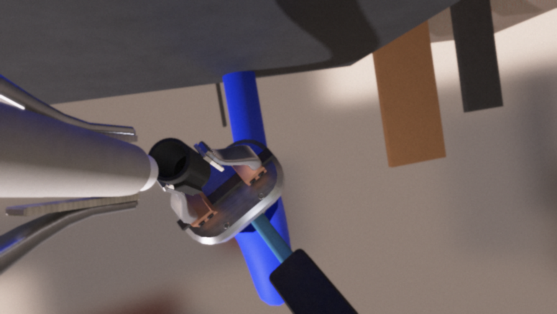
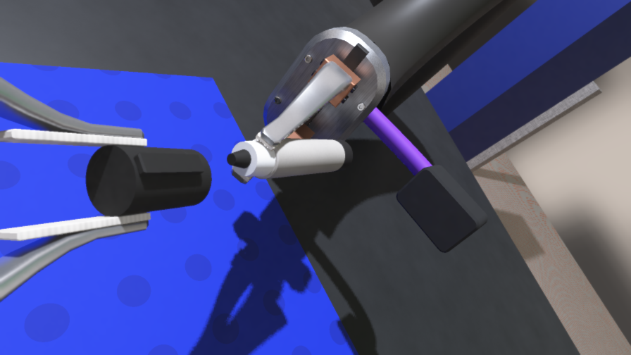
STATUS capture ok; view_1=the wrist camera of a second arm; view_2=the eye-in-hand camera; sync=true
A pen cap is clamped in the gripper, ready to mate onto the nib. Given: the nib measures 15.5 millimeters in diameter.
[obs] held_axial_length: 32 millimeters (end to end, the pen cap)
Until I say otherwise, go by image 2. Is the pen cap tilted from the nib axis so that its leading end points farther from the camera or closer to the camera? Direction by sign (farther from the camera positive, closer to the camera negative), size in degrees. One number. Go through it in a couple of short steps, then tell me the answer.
Leading end at (189, 177)
30 mm back along its center line: (115, 180)
If it were straight, that would be at (107, 184)
The difference has a component of 7.4 px closer to the camera
At about 2.08 px/mm, that's 7.4 / 2.08 = 3.6 mm
Its tail end leans asin(3.6 / 30) = 7° that way, so its leading end points farther from the camera
Answer: 7

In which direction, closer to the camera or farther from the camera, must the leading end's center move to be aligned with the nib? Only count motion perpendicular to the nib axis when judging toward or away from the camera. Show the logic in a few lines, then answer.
Image 2: leading end at (189, 177), nib at (231, 159)
Image 1: leading end at (168, 159), nib at (148, 173)
Let g be the gap along the axis, d the offset away from image 2's camera, and s the offset downward in image 2
s ≈ 5.8 mm
In image 2 it looks 14.7 mm out along the axis: 0.68 g + 0.73 d - 0.02 s = 14.7
In image 1 it looks 7.1 mm out along the axis: 0.4 g - 0.69 d + 0.61 s = 7.1
Solving: g = 16.8 mm, d = 4.6 mm
Answer: Closer

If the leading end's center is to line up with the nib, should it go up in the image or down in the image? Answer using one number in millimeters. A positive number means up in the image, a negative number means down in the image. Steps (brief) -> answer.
Leading end at (189, 177), nib at (231, 159)
Gap along the axis ≈ 16.9 mm
Pushed straight on, it lands at (223, 174)
Its miss has a component of 14.9 px down in the image
Scale that way ≈ 2.58 px/mm
Offset = 14.9 / 2.58 = 5.8 mm
Answer: 5.8
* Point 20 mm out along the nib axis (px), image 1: (166, 176)
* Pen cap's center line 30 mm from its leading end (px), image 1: (191, 171)
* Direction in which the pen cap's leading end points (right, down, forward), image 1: [-0.09, -0.22, -0.97]
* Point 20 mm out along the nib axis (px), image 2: (190, 160)
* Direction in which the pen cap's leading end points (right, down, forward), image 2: [0.40, -0.03, 0.91]
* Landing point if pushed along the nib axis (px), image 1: (152, 154)

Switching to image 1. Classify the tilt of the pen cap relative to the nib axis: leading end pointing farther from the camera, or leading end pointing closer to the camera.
Farther
